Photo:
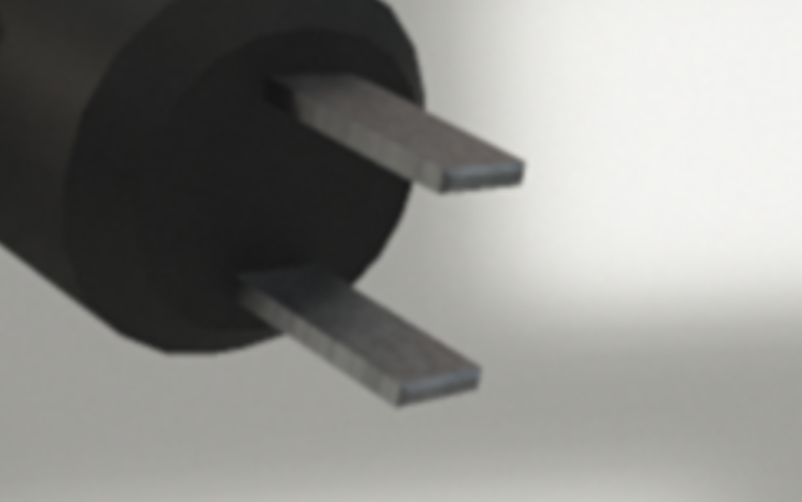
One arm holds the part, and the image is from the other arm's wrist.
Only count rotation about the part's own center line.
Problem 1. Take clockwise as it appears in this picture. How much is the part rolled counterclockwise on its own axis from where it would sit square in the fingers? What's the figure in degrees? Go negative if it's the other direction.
5

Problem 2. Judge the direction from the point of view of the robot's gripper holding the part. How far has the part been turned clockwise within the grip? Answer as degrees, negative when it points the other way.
5

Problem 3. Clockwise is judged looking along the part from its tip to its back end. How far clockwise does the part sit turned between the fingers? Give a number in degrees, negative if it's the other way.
-5

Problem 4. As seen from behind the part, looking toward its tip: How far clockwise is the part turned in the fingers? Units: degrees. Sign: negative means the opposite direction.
5
